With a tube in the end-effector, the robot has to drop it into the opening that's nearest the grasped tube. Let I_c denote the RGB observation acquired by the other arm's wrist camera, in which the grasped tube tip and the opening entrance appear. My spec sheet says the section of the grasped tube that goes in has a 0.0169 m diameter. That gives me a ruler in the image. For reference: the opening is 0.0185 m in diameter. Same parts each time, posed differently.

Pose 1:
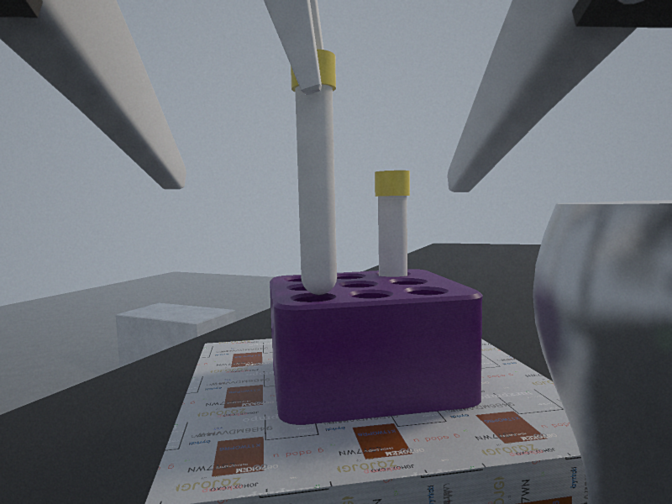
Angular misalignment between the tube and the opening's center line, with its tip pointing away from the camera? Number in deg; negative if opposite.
-1

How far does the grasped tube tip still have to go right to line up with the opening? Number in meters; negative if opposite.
-0.0030
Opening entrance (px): [313, 297]
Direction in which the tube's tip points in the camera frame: [0.02, 0.99, 0.10]
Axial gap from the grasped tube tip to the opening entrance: 0.0002 m

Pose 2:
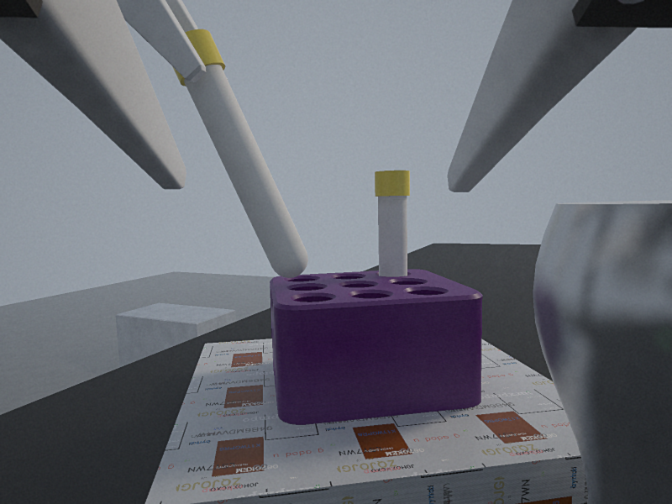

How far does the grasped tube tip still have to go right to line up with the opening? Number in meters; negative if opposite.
+0.0070
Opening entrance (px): [313, 297]
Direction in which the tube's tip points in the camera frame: [0.41, 0.90, 0.12]
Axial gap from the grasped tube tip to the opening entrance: 0.0111 m

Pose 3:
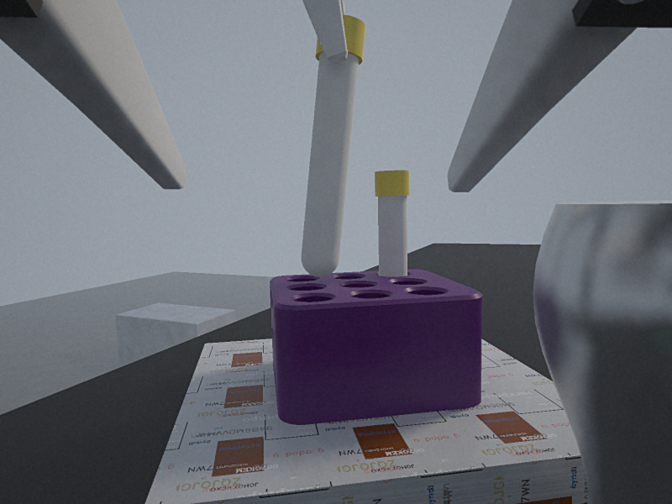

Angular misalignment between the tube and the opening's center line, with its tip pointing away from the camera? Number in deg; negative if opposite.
-3

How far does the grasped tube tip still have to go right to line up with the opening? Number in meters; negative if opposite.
-0.0026
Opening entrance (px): [313, 297]
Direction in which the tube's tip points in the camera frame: [-0.10, 0.99, 0.06]
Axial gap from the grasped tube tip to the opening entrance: 0.0107 m

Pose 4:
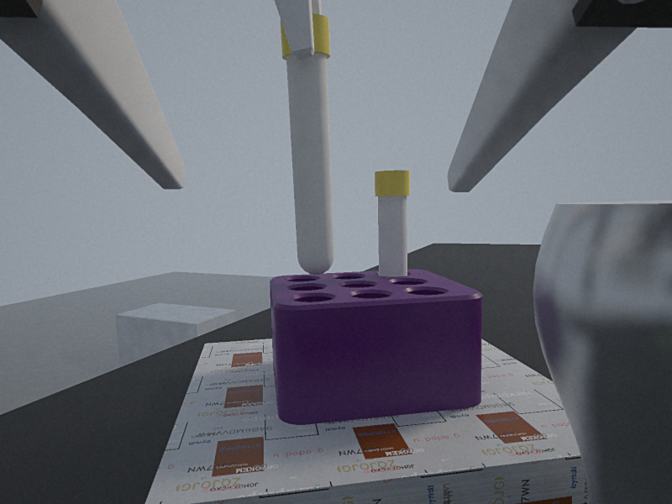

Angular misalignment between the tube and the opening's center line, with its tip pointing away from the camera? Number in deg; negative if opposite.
+5

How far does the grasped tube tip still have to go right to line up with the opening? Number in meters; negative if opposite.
-0.0020
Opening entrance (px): [313, 297]
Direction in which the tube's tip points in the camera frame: [0.04, 0.98, 0.20]
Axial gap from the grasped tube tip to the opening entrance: 0.0104 m

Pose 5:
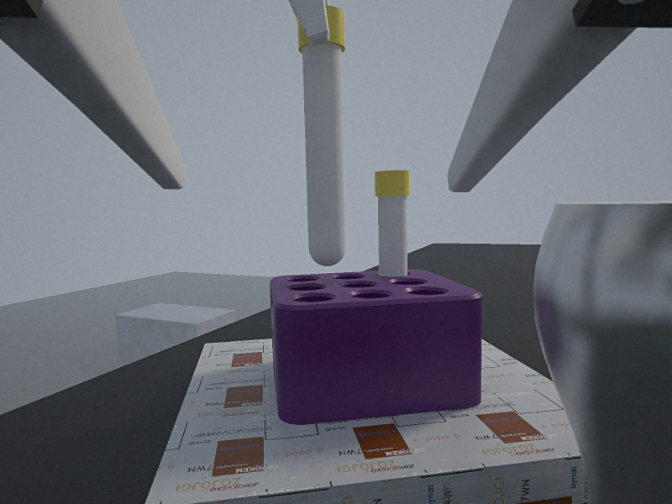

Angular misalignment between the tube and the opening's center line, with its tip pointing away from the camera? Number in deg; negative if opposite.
0

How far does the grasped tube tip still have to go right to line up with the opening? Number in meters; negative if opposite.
-0.0071
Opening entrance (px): [313, 297]
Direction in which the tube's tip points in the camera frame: [0.03, 0.99, 0.11]
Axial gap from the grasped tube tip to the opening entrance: 0.0145 m

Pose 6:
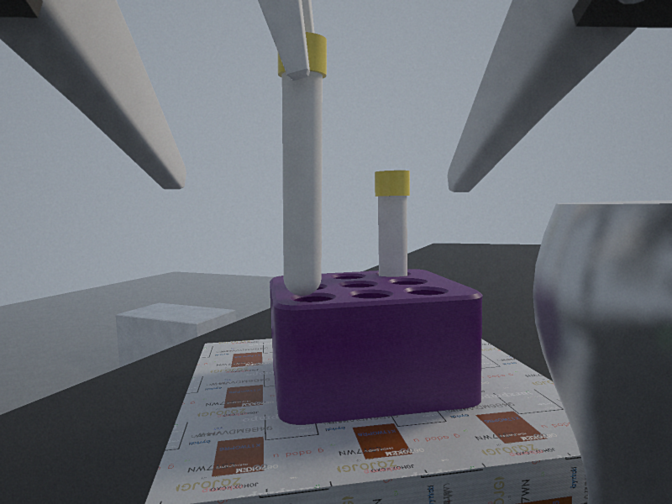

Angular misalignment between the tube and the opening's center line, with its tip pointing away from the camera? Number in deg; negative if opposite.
+2

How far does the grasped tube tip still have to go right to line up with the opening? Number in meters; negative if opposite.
+0.0048
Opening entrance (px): [313, 297]
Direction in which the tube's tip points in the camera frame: [-0.01, 0.99, 0.15]
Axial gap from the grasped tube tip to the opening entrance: 0.0021 m
